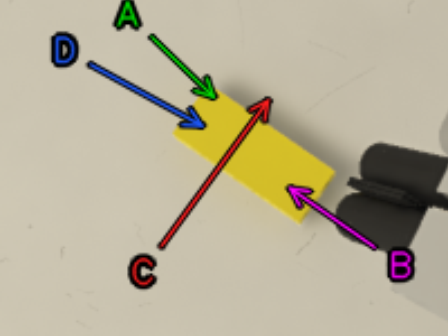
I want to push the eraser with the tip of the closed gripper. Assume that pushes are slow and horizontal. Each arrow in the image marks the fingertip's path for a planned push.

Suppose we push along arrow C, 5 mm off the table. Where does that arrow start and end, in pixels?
From (161, 246) to (267, 100)

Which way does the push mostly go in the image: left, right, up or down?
up

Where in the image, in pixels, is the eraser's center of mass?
(254, 154)

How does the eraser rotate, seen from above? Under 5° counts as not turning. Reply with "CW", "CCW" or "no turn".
CW
